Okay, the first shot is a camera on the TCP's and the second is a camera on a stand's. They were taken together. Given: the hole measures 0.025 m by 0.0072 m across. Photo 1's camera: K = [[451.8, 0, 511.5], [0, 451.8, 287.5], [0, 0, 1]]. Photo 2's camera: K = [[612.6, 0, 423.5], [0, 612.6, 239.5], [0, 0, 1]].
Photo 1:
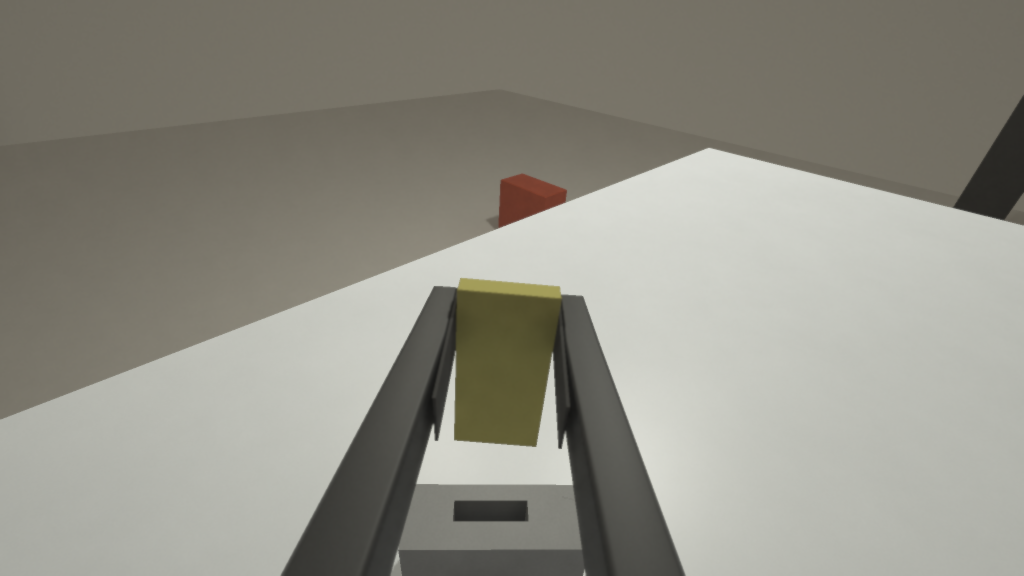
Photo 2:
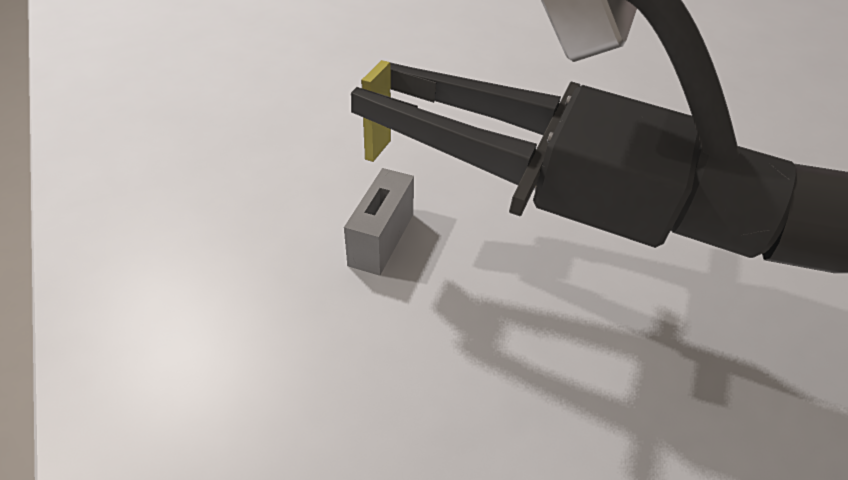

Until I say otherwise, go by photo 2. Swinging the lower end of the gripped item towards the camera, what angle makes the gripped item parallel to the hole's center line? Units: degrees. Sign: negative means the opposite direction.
-1.5
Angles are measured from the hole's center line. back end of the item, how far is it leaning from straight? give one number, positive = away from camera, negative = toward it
+1.5°
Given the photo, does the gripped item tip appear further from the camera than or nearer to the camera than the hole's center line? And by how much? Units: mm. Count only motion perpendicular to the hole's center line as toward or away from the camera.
0.6 mm nearer
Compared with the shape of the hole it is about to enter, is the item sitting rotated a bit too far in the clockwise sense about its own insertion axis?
Yes
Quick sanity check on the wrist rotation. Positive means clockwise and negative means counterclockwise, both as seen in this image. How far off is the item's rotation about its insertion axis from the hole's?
3.7°
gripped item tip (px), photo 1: (495, 436)
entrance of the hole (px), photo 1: (490, 510)
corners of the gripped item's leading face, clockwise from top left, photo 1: (456, 425), (536, 432), (536, 447), (453, 440)
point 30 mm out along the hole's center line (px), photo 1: (494, 453)
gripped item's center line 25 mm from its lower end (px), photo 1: (501, 371)
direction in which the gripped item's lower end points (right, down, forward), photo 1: [-0.08, 0.84, 0.53]
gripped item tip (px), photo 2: (378, 150)
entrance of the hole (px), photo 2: (377, 201)
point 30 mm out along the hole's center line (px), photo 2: (376, 163)
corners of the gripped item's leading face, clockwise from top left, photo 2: (382, 138), (391, 140), (373, 162), (364, 160)
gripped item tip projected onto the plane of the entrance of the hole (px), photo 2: (379, 201)
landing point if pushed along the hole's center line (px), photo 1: (491, 515)
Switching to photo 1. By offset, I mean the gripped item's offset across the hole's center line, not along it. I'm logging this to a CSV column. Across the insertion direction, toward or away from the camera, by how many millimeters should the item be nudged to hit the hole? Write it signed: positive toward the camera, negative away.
-1.6
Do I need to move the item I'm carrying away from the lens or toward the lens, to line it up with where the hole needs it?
I need to move it away from the lens.
